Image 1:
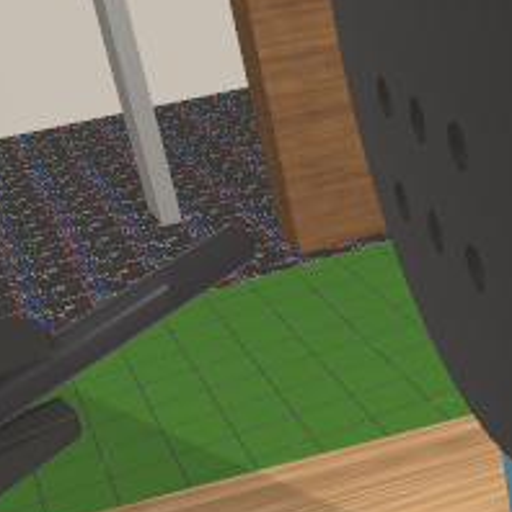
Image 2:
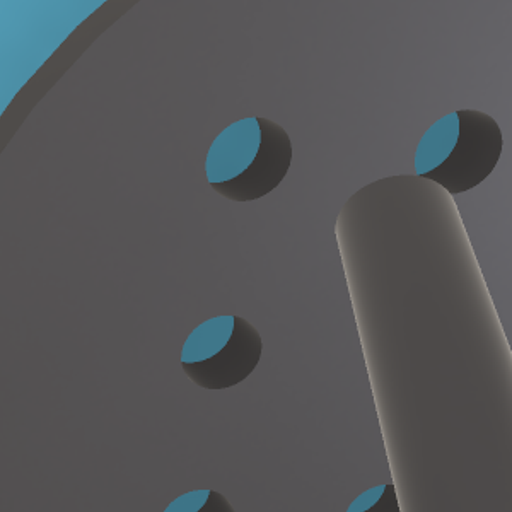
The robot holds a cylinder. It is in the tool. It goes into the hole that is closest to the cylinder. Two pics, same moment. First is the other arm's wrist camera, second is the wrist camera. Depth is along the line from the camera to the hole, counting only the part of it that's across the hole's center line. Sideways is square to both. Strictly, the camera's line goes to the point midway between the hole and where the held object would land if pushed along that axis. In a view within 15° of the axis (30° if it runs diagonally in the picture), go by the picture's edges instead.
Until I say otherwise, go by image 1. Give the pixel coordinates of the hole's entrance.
[402, 201]
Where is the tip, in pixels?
[246, 238]
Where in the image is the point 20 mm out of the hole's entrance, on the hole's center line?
[303, 224]
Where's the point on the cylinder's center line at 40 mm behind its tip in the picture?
[57, 359]
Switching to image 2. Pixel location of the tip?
[392, 215]
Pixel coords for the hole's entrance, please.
[248, 159]
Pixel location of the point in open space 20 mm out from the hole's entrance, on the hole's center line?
[338, 210]
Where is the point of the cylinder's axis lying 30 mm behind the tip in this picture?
[468, 464]
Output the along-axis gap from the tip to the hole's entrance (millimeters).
30.6 mm
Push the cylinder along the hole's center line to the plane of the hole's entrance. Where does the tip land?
[242, 135]
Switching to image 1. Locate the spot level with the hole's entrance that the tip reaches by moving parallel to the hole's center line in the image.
[399, 202]
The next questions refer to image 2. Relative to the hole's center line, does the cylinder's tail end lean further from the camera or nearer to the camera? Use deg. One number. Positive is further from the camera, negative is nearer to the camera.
-6
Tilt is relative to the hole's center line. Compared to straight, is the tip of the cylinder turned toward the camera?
No
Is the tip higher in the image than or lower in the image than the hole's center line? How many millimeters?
higher, 1.7 mm
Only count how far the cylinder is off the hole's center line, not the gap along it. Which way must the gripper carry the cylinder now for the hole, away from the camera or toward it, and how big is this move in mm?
Away from the camera, 2.1 mm.
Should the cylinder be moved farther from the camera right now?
Yes
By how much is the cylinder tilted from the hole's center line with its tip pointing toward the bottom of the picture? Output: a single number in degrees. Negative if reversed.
-21
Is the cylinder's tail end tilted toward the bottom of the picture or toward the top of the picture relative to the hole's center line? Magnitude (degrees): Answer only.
down, 21 degrees
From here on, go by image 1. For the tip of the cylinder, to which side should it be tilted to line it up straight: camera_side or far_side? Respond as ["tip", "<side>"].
["tip", "camera_side"]
